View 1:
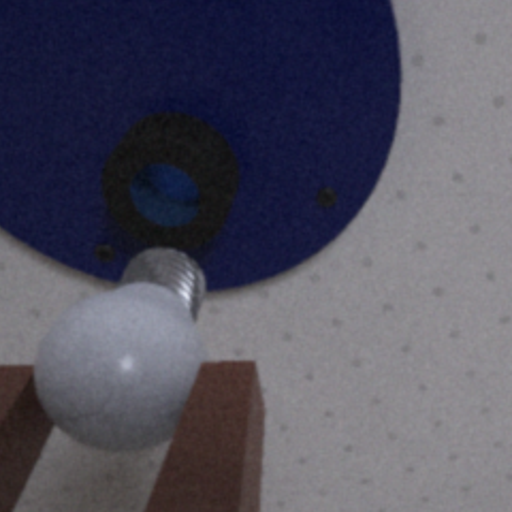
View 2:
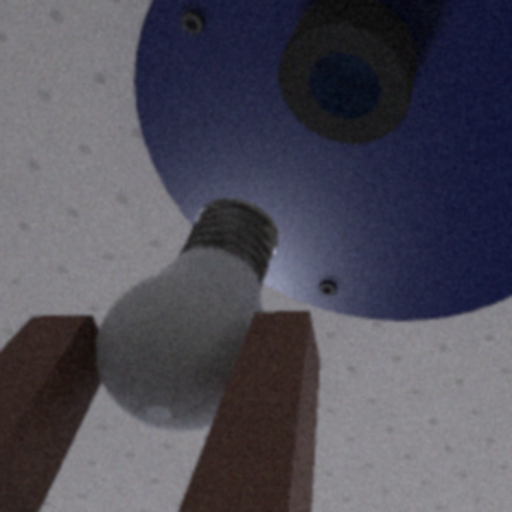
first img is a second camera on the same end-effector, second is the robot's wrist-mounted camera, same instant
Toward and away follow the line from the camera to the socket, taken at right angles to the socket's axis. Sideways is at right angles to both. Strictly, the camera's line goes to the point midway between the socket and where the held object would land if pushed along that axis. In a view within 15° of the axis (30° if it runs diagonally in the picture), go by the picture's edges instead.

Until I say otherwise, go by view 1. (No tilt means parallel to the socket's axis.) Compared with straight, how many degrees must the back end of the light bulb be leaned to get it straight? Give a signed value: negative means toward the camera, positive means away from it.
+4°
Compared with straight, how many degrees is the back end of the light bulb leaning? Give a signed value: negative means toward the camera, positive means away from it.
-4°
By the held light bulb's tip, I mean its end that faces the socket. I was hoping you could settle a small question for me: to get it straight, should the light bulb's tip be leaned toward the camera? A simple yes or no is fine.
Yes
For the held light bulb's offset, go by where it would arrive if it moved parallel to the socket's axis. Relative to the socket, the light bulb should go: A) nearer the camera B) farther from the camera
B
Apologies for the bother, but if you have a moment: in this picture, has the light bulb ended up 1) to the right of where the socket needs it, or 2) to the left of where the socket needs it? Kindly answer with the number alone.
1
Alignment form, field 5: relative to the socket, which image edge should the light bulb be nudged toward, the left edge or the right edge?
Left edge
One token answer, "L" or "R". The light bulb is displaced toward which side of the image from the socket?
R
